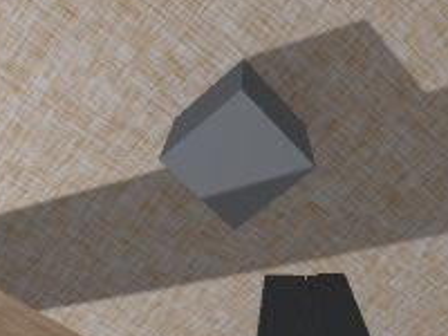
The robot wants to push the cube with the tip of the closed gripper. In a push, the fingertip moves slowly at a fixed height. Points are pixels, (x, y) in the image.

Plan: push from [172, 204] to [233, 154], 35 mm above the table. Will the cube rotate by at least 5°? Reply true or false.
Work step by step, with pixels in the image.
In the image, it goes mostly right.
The center of mass is at [239, 141]. Projected to the push's height, it's at [238, 149].
The push's line passes through the center of mass.
Pushing right, through the center of mass, slides it with almost no turn.
Answer: false
